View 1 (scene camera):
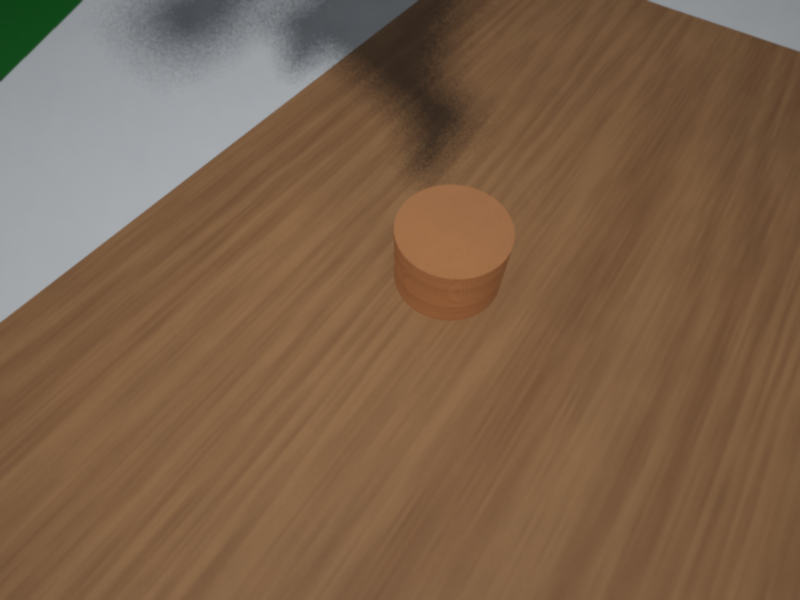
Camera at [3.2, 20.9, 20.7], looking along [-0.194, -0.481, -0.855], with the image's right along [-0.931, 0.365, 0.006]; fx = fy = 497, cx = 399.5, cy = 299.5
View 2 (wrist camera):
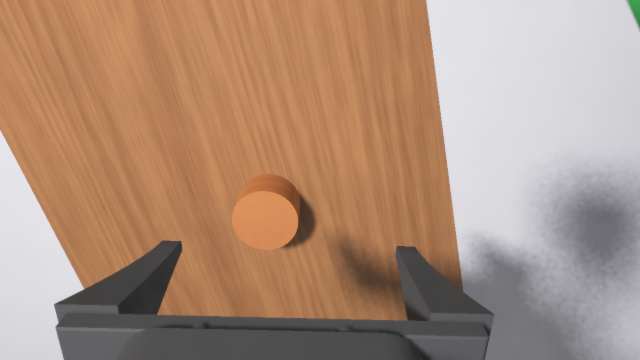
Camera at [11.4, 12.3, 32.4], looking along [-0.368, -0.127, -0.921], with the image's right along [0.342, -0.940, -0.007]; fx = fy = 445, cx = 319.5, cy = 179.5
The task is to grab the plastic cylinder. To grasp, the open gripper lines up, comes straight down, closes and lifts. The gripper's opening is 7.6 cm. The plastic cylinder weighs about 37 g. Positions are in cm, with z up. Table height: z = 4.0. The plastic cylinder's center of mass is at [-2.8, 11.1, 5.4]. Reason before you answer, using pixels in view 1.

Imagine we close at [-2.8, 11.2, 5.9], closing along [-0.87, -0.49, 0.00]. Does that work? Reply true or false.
Open fingertips: [386, 315] and [507, 188]
Their height above the table: 1.9 cm
Way in: clear.
The fingers overlap it by 1.0 cm from their tips.
Width at the pads: 4.2 cm
Once gripped, the pads press on it head-on.
Weight: about 37 g
Center of mass: [450, 253], 0.0 cm horizontally from the middle of where it's gripped
The pads can hold that.
Answer: true
